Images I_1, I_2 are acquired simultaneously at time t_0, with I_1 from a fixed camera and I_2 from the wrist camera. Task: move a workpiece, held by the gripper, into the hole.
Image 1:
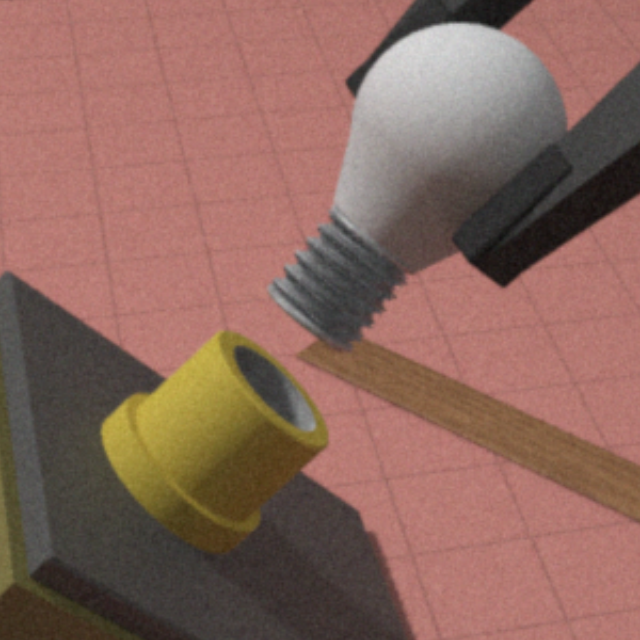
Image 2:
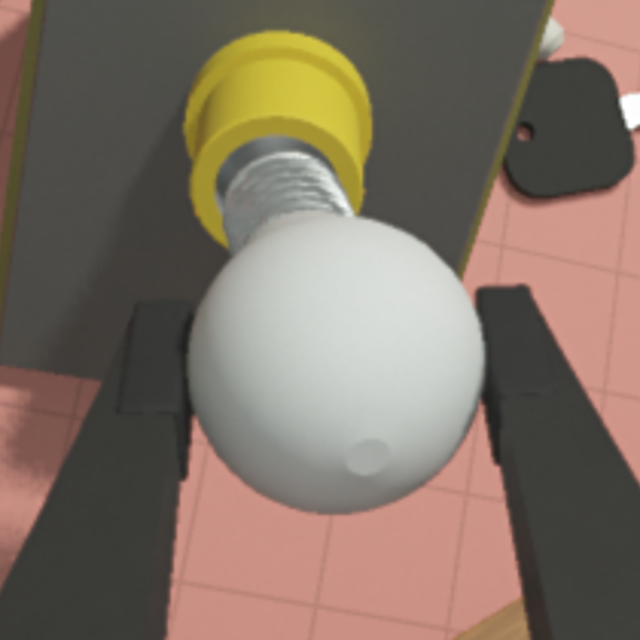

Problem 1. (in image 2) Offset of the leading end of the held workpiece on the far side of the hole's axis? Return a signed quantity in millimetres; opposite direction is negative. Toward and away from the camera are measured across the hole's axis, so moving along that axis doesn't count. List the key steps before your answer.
Image 2: leading end at x=282, y=204, hole at x=277, y=190
Image 1: leading end at x=308, y=321, hole at x=274, y=387
Let g be the gap along the axis, d the offset away from image 2's camera, and s the offset to the right in image 2
s ≈ 0.8 mm
In image 2 it looks 1.8 mm out along the axis: 0.5 g + 0.87 d = 1.8
In image 1 it looks 10.7 mm out along the axis: 0.96 g + 0.2 d + 0.21 s = 10.7
Solving: g = 12.0 mm, d = -4.8 mm
=> -4.8

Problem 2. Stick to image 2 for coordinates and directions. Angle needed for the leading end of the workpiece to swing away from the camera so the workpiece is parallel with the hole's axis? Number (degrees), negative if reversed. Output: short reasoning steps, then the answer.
If it were straight, the workpiece would be seen about 31° from end-on
It's seen about 30° from end-on
Its rear end leans 31 - 30 = 1° nearer to the camera, so its leading end points further from the camera
=> -1

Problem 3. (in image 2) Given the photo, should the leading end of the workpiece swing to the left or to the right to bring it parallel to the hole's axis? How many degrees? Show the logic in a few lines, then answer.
Leading end at x=282, y=204
50 mm back along its center line: x=361, y=436
If it were straight, that would be at x=278, y=451
The difference has a component of 82.7 px to the right
At about 9.68 px/mm, that's 82.7 / 9.68 = 8.5 mm
Its rear end leans asin(8.5 / 50) = 10° that way, so its leading end points to the left
=> 10° right
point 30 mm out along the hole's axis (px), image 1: x=412, y=260
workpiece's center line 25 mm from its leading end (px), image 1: x=410, y=195
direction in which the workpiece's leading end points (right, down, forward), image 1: [-0.64, 0.77, 0.09]
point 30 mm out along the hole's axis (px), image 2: x=274, y=311
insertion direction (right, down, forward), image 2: [-0.06, -0.52, 0.85]
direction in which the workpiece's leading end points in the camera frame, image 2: [-0.23, -0.48, 0.84]
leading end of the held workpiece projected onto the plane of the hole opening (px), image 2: x=283, y=161
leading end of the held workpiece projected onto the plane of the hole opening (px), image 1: x=253, y=372

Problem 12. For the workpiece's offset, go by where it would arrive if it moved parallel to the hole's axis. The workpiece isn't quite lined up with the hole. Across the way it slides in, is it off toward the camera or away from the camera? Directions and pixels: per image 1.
toward

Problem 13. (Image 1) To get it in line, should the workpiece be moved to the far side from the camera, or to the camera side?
To the far side from the camera, 2.8 mm.
